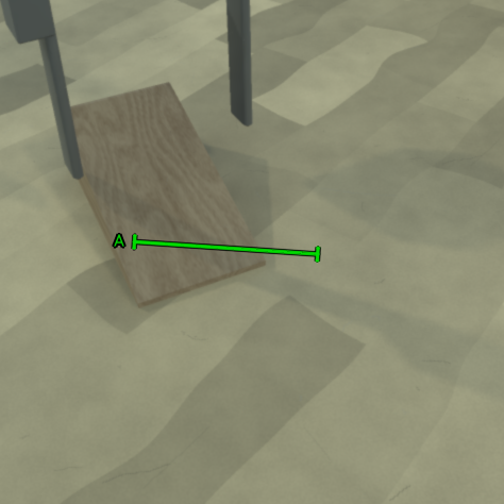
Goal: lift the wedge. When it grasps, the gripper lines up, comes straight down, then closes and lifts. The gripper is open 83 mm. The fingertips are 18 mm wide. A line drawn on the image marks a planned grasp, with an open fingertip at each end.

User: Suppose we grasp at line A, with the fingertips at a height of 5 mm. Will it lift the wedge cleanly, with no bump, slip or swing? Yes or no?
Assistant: No
